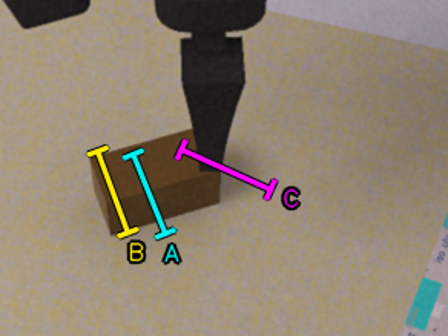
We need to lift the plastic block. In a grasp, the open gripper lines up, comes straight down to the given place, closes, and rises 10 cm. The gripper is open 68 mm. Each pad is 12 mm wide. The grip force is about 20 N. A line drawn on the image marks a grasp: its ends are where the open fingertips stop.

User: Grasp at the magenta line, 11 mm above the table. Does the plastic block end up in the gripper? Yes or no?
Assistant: No
